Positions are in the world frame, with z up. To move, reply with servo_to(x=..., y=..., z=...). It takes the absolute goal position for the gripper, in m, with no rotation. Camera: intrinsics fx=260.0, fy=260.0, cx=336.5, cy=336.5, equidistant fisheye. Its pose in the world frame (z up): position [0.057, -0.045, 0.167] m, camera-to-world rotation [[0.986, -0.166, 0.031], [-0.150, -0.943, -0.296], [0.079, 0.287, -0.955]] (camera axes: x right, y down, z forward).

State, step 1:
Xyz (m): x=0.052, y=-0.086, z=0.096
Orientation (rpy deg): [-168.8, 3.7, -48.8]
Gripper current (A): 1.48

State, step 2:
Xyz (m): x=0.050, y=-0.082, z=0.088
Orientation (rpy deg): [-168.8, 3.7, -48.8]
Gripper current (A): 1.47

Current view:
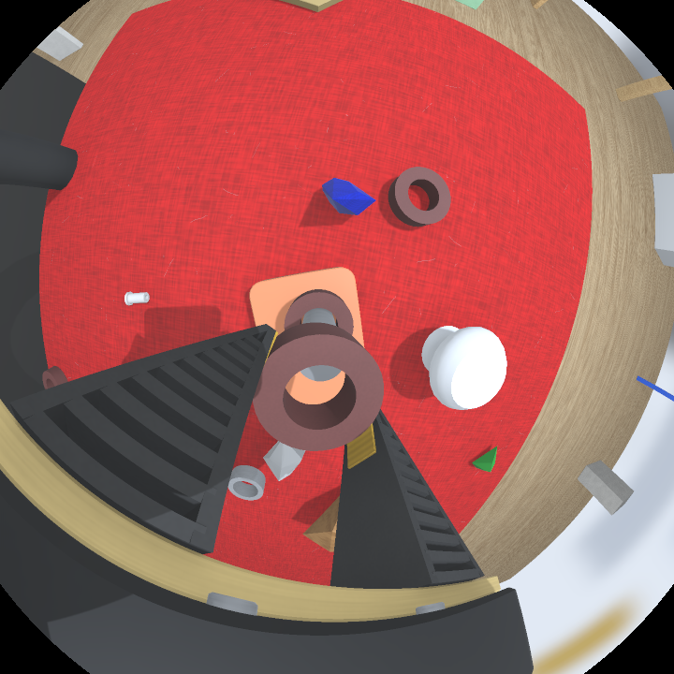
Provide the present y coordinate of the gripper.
-0.082 m

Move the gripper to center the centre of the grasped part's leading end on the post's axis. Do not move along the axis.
servo_to(x=0.053, y=-0.080, z=0.088)

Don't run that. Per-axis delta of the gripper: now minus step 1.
x=-0.002, y=0.004, z=-0.008

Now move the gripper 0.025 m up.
servo_to(x=0.050, y=-0.082, z=0.113)

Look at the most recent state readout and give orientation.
[-168.8, 3.7, -48.8]
